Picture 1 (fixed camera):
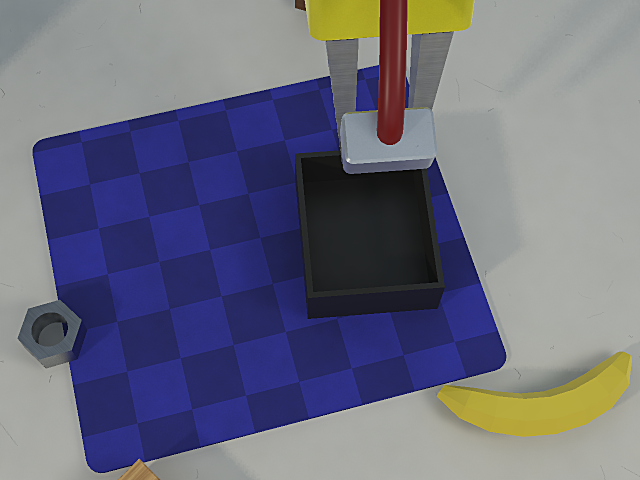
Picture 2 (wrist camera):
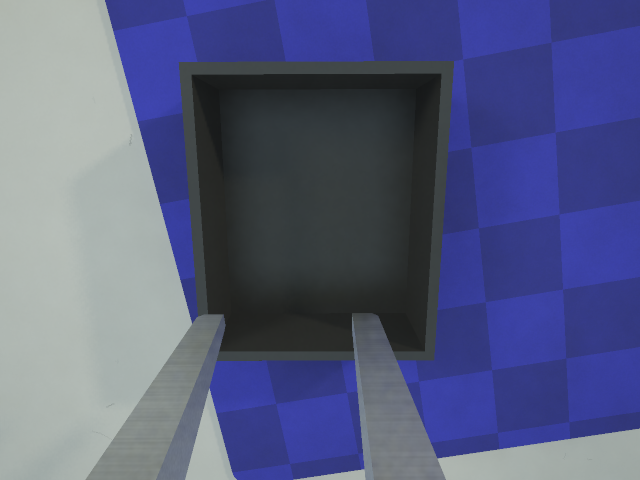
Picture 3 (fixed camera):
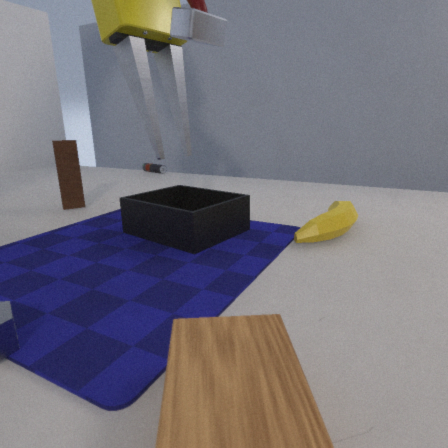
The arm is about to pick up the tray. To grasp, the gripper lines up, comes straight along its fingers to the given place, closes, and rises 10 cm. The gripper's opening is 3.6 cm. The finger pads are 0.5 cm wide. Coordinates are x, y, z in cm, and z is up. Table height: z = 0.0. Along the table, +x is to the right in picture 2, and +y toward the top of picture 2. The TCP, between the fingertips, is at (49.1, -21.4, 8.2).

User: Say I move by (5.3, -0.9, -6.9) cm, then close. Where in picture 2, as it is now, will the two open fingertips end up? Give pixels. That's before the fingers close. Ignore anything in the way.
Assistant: (378, 274) and (458, 274)

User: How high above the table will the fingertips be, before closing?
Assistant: 1.3 cm

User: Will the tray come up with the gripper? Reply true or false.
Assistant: true
